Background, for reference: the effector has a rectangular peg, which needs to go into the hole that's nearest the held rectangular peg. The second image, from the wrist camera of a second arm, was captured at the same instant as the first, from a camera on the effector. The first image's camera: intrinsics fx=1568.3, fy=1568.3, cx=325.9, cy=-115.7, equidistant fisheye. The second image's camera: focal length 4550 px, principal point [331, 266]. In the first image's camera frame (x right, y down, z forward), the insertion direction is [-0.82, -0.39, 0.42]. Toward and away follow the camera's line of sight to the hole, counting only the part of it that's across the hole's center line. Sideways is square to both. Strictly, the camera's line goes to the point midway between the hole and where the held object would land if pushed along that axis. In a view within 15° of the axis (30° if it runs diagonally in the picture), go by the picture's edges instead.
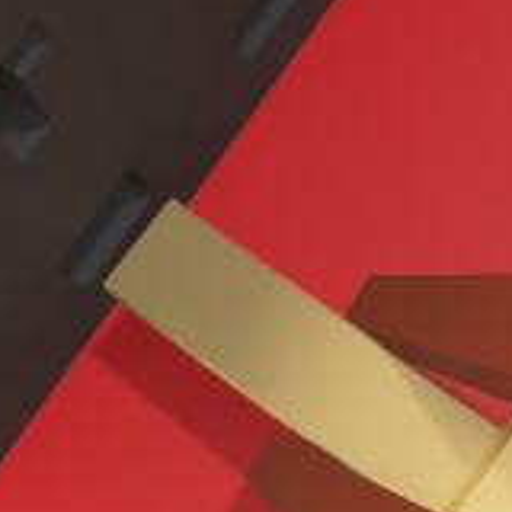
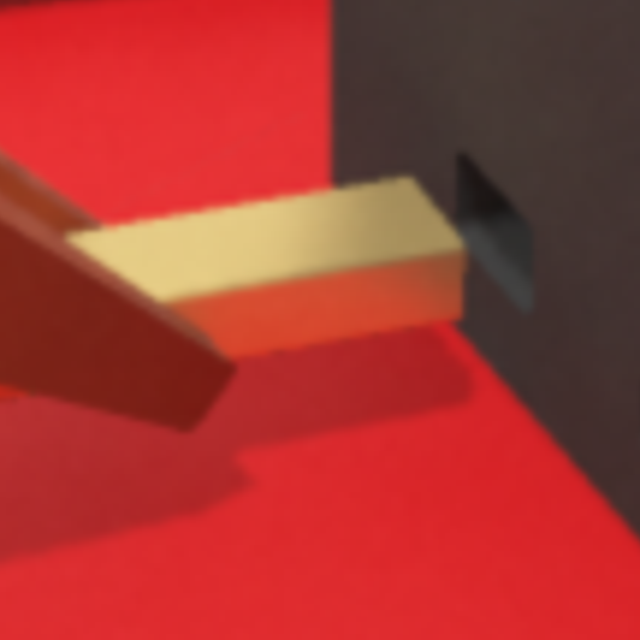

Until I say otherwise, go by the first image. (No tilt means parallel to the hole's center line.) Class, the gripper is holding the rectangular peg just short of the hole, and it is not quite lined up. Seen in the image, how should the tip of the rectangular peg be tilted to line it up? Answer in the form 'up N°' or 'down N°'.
down 4°

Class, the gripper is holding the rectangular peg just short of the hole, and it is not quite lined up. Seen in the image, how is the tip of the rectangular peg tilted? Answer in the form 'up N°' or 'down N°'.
up 4°

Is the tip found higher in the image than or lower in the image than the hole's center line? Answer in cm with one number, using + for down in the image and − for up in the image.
-0.03

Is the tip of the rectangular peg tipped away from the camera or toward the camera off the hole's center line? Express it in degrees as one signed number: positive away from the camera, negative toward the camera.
3

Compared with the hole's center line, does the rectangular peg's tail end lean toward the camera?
yes

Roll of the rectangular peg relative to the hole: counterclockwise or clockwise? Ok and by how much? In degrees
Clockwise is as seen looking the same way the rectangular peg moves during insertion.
3 deg counterclockwise

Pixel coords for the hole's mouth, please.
[106, 229]

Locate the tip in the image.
[148, 252]

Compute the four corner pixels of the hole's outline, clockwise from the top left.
[132, 163], [153, 194], [81, 294], [56, 267]

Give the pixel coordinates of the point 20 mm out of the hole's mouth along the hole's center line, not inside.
[326, 366]

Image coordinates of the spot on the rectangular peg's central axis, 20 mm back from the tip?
[359, 405]

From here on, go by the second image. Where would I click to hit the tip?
[434, 247]

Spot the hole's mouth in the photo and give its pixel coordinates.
[494, 231]

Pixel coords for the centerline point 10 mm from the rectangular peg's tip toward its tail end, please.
[267, 276]

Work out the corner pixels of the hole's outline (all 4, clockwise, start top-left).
[457, 144], [535, 229], [531, 320], [454, 234]

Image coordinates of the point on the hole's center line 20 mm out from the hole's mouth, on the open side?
[170, 316]

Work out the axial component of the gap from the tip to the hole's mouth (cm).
0.39

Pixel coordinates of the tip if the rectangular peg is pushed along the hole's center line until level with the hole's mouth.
[495, 231]

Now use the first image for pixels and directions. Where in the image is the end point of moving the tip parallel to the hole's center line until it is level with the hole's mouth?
[107, 226]
